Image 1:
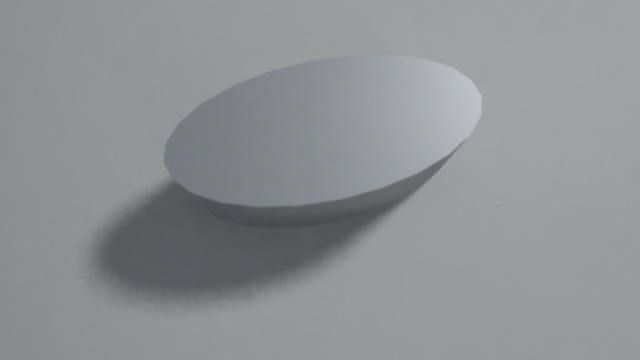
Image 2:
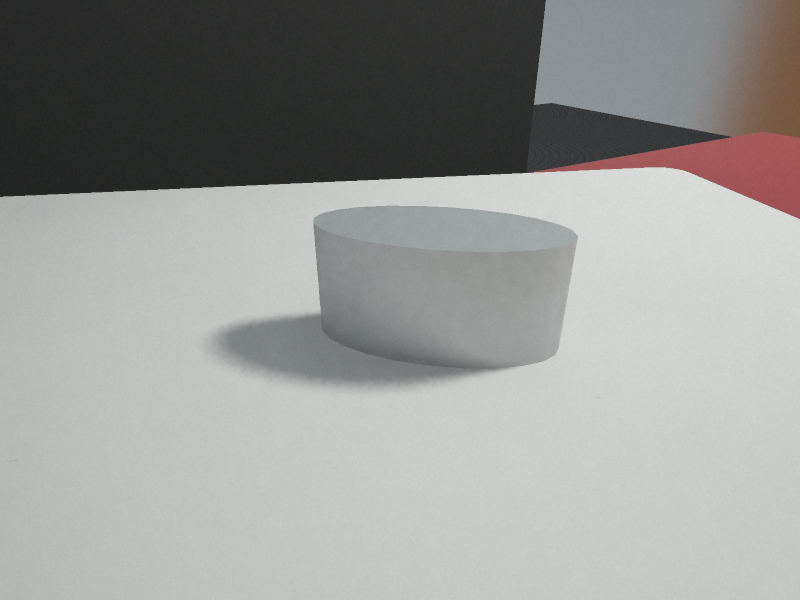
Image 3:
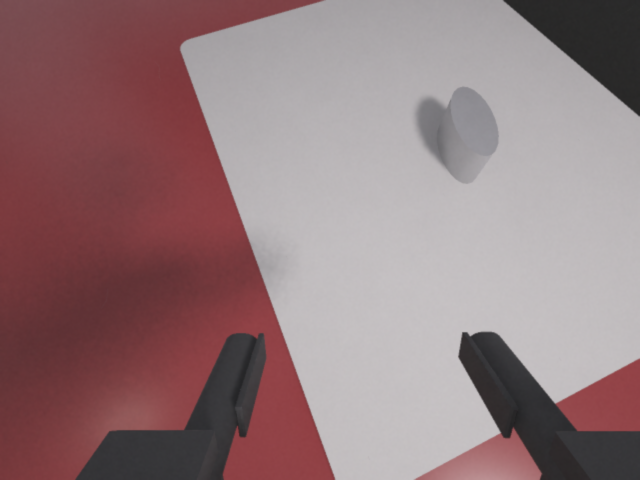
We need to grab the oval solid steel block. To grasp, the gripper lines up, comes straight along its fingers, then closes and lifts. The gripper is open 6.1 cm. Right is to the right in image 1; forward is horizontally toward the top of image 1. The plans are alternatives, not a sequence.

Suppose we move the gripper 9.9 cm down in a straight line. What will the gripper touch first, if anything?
Nothing

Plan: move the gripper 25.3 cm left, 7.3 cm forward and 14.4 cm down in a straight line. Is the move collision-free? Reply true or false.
false

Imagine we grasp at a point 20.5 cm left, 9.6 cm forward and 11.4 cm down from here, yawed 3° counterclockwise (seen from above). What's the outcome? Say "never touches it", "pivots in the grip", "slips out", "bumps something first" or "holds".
never touches it

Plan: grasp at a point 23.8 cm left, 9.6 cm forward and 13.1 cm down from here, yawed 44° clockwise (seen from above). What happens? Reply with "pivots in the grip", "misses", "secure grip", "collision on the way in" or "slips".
collision on the way in

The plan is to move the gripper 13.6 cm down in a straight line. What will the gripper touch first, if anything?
Nothing

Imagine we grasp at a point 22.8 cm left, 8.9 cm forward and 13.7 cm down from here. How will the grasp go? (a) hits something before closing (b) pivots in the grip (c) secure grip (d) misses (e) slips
c
